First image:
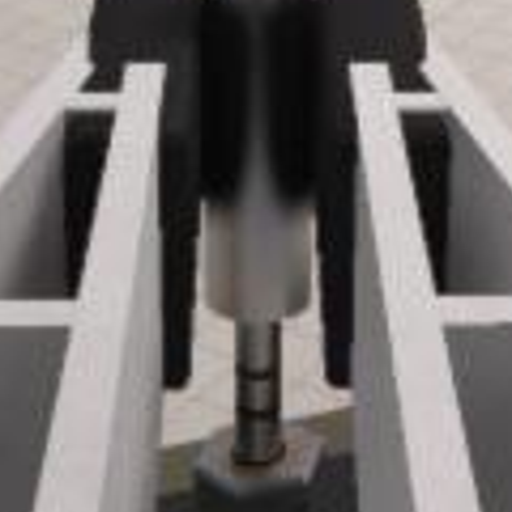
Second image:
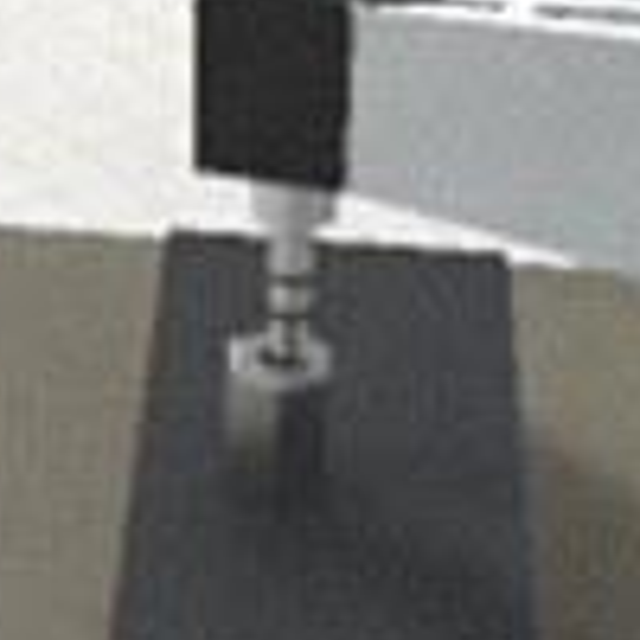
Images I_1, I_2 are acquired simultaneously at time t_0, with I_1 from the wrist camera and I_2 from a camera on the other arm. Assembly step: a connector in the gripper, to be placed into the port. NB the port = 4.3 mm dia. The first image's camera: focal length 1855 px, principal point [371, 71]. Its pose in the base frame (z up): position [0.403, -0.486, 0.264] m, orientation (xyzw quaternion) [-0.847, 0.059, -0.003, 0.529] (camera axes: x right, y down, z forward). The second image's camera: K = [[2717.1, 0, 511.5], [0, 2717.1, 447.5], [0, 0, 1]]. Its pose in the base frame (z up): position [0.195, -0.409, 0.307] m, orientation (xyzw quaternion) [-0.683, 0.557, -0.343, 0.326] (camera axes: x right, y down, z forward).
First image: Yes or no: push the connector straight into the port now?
No. Swing the connector's rear end 5° left and 3° closer to the camera, pivoting on its leading end. Shift the connector 0.7 mm farther from the camera. Then slide it straight in.
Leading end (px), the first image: [257, 454]
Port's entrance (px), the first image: [258, 451]
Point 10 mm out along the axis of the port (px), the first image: [247, 343]
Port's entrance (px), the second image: [280, 356]
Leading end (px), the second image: [288, 356]
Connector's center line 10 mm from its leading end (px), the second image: [292, 255]
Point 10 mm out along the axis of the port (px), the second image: [287, 261]
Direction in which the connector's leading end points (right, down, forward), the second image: [-0.07, 0.88, 0.47]
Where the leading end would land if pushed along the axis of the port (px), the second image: [288, 358]
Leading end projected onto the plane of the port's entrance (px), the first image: [258, 457]

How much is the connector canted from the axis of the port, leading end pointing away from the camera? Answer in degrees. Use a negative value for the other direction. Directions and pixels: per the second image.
-5

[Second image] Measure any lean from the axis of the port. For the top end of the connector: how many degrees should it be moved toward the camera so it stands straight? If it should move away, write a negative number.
+5°
